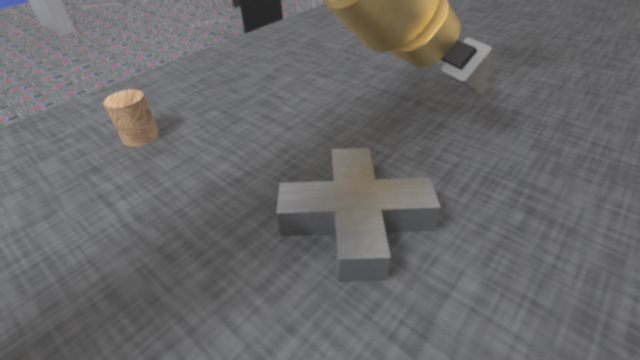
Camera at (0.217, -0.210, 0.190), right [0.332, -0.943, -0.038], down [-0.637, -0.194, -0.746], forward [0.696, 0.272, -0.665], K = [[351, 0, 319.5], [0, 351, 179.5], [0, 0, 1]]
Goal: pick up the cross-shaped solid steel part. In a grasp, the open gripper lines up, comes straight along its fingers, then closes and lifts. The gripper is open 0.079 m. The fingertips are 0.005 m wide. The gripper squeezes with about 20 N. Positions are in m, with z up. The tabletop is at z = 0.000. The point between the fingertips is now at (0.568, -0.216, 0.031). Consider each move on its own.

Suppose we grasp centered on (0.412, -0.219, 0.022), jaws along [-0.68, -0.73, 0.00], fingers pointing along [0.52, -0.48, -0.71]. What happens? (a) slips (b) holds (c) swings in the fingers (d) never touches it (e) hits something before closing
a

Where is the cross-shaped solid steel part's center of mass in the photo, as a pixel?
(355, 206)

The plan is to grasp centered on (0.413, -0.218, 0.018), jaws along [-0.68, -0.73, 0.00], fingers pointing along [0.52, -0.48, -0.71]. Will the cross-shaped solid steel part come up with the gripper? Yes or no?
No
